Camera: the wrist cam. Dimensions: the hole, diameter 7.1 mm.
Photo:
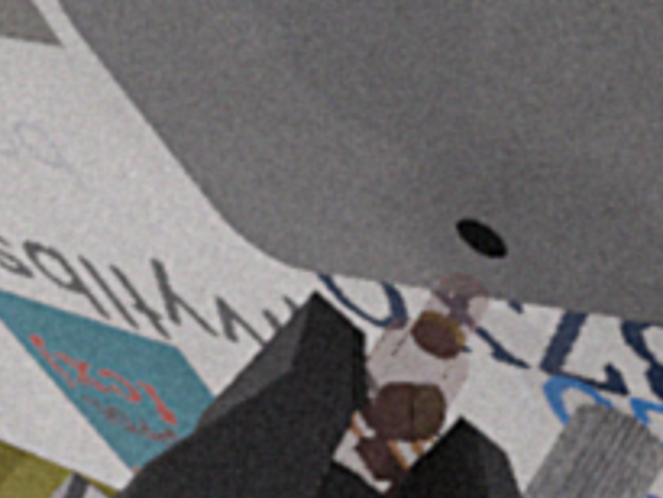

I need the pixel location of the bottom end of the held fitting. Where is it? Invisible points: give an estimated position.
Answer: [466, 290]
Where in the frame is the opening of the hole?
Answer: [481, 239]
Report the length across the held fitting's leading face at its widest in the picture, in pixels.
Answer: 54 px
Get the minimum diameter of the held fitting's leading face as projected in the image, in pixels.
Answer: 32 px
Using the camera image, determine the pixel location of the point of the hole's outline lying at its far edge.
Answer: [473, 250]
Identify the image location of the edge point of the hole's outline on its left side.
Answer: [456, 222]
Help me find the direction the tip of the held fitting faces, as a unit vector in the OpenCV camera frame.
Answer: [0.47, -0.71, 0.52]
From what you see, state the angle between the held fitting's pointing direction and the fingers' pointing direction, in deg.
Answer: 43 degrees
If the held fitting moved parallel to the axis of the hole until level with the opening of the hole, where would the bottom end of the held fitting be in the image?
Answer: [504, 236]
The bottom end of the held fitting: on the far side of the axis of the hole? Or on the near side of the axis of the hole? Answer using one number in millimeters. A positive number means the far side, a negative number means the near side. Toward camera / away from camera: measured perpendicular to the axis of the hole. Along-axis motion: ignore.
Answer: -3.6
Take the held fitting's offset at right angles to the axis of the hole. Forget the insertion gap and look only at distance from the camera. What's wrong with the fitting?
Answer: Too close to the camera.
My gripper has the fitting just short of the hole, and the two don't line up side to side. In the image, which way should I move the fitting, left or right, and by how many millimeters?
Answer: Left, 2.0 mm
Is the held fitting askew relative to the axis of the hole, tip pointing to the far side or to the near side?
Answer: far side
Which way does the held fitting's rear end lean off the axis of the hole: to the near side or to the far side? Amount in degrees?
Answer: near side, 10 degrees
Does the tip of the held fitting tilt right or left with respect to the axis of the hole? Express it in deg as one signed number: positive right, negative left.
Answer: -1
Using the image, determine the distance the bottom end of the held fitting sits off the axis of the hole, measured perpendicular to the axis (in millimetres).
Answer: 4.1 mm
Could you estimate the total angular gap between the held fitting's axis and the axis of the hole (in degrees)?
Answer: 10 degrees
